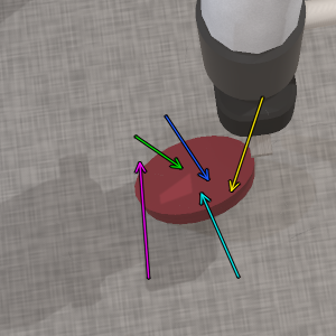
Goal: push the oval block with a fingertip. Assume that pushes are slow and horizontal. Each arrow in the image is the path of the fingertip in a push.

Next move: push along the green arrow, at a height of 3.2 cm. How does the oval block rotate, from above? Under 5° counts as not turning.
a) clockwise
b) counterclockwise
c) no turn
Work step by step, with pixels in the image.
The push goes from [135, 136] to [180, 167].
In the image, it goes mostly right.
The center of mass is at [196, 181]. Projected to the push's height, it's at [195, 177].
The push's line passes through the center of mass.
Pushing right, through the center of mass, slides it with almost no turn.
Answer: c
